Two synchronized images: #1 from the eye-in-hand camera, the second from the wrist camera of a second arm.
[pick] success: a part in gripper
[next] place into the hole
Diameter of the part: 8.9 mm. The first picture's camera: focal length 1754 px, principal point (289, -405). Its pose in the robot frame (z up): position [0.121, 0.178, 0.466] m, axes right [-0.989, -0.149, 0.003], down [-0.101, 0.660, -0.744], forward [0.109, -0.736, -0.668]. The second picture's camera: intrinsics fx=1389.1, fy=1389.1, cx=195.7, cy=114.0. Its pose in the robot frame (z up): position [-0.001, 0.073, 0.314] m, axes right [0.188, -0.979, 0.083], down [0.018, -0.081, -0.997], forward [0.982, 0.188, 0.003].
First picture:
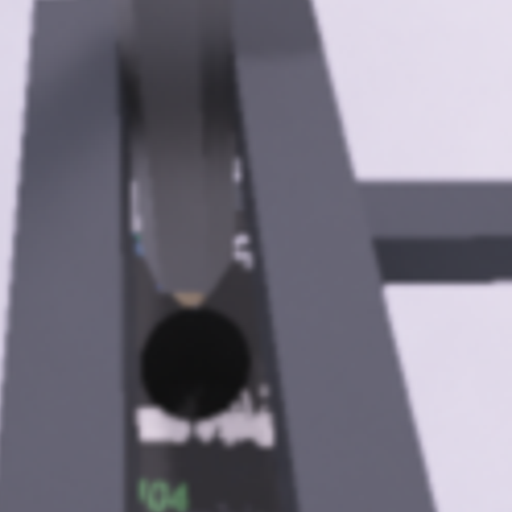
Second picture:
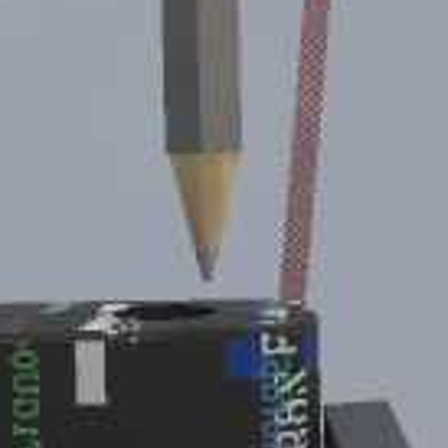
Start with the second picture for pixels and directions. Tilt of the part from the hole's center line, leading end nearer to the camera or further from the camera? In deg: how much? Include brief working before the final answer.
If it were straight, the part would be seen about 83° from end-on
It's seen about 83° from end-on
Its back end leans 83 - 83 = 0°
Answer: 0°
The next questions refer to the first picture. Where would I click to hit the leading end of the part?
(192, 304)
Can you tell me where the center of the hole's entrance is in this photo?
(195, 363)
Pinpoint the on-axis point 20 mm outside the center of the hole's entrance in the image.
(188, 288)
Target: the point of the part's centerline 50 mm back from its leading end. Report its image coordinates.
(176, 69)
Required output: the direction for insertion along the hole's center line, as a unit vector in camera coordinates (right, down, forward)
[-0.01, 0.67, 0.74]
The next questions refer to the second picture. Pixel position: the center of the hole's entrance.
(164, 312)
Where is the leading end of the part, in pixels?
(207, 281)
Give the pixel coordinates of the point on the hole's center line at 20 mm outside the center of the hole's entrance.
(159, 120)
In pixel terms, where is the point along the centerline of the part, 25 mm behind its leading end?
(201, 42)
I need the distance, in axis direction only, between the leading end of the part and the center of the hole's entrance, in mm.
3.1 mm
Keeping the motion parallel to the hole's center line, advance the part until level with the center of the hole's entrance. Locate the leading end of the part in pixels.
(208, 310)
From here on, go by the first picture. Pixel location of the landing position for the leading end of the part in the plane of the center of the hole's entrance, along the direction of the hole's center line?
(192, 315)
